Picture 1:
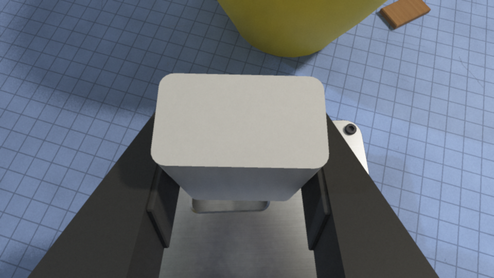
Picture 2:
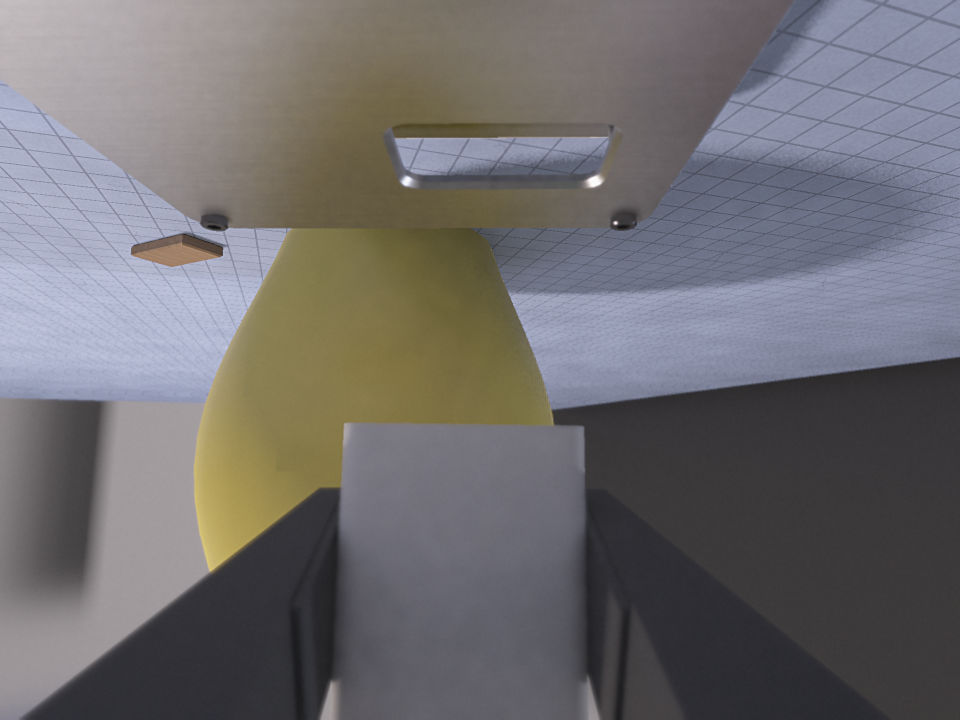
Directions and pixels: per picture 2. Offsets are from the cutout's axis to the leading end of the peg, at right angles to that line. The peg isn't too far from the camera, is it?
No, it isn't.

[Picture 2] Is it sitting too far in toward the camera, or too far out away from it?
Too far in toward the camera

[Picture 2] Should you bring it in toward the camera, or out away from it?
Out away from it

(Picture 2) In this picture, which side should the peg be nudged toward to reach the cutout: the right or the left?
It should be nudged toward the right.

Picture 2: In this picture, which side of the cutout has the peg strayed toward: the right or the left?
It has strayed toward the left.

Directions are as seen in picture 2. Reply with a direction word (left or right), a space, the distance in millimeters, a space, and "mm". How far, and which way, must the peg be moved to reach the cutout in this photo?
right 5 mm
